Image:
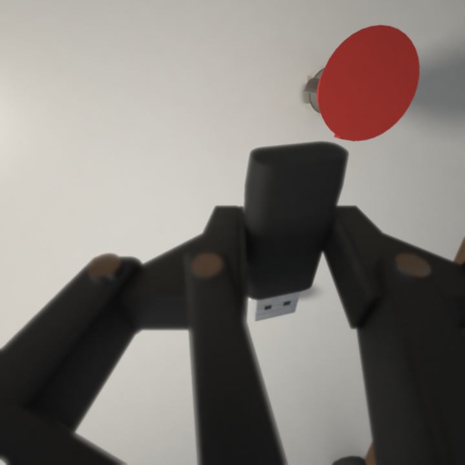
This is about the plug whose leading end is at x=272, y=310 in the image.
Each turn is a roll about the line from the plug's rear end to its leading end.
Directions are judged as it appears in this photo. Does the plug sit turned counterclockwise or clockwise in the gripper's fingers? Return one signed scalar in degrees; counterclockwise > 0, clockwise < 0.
13.9
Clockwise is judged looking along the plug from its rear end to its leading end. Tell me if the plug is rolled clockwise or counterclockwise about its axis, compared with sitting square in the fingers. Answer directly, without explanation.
Counterclockwise
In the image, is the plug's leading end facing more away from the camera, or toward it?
Away
